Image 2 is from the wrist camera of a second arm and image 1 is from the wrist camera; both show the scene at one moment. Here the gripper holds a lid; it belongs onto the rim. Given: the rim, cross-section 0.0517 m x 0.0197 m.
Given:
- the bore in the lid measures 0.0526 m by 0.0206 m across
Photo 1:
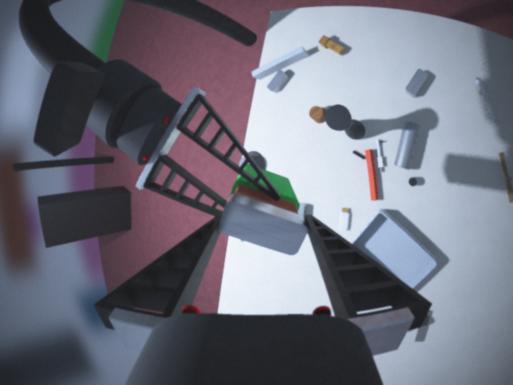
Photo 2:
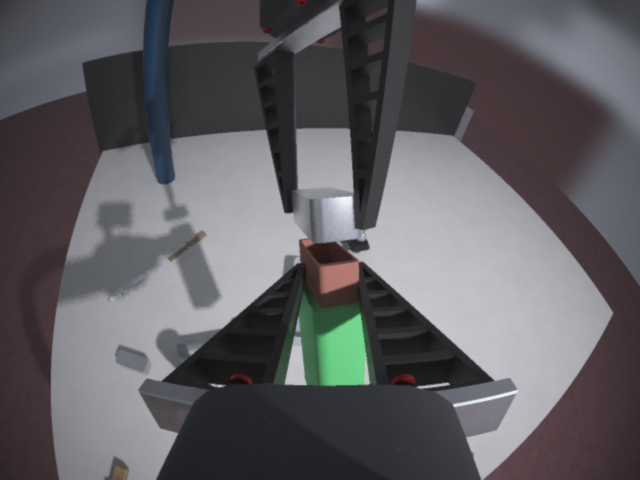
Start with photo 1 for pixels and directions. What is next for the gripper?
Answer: It's lined up and straight, so push it straight on.

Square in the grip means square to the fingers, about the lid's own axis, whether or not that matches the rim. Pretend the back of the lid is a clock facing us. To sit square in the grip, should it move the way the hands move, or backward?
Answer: It should move backward, 21°.

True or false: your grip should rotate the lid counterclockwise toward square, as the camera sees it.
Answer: True
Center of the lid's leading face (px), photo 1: (263, 218)
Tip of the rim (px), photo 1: (263, 213)
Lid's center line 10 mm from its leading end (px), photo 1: (263, 224)
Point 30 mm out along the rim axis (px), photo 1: (263, 230)
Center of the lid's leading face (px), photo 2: (323, 228)
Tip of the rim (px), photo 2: (324, 248)
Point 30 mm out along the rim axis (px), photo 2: (322, 191)
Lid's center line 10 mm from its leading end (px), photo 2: (322, 209)
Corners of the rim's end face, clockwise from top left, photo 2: (297, 239), (329, 235), (360, 261), (318, 267)
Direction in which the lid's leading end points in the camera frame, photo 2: [0.05, 0.96, 0.26]
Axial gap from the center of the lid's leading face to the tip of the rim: 11.2 mm
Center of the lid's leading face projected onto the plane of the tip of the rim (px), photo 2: (324, 248)
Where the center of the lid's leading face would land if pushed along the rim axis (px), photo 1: (263, 213)

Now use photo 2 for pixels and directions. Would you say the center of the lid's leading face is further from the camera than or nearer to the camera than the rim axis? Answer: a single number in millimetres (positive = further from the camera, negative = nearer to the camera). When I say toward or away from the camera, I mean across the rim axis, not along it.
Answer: 0.0

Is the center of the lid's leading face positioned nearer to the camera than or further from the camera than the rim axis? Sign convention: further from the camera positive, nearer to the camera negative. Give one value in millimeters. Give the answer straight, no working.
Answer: 0.0
